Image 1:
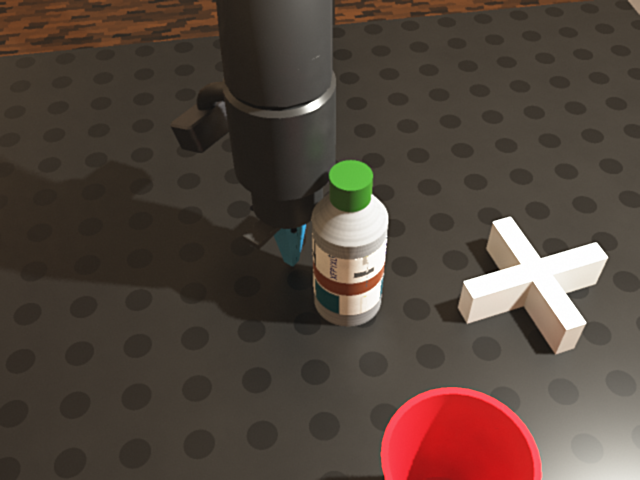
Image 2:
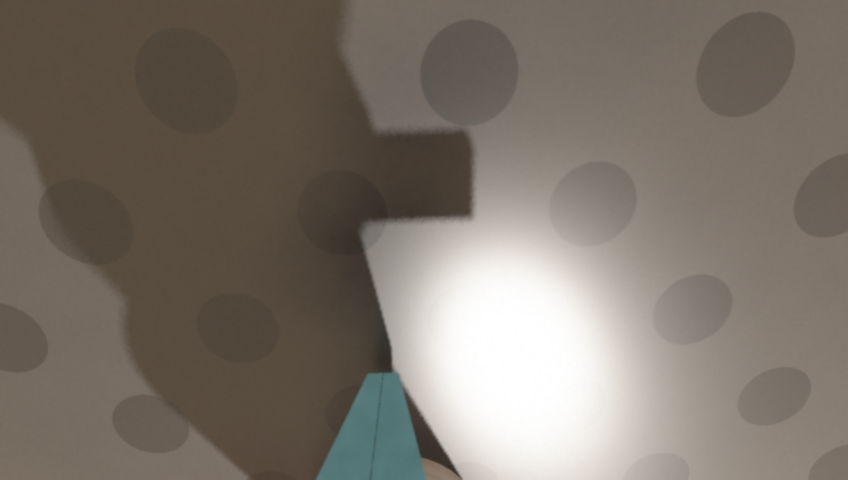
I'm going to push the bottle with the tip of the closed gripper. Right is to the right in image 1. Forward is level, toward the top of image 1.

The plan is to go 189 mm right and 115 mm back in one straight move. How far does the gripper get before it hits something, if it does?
About 6 mm
